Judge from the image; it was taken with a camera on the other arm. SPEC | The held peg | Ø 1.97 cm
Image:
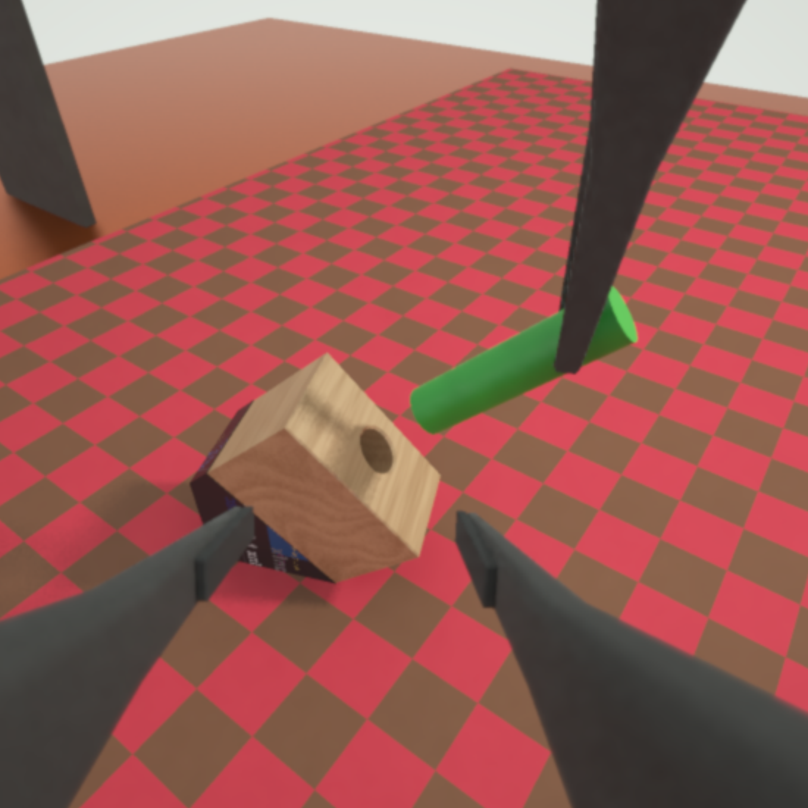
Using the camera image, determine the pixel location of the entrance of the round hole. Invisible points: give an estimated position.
(378, 449)
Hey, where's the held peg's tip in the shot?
(426, 411)
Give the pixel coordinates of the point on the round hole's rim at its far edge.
(391, 443)
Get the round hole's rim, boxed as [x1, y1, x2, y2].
[361, 427, 394, 472]
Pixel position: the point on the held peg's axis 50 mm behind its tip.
(540, 354)
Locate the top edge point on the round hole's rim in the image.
(368, 428)
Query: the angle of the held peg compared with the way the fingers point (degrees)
49°
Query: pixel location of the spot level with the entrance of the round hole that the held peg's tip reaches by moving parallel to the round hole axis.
(372, 437)
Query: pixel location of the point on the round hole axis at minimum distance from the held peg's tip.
(432, 424)
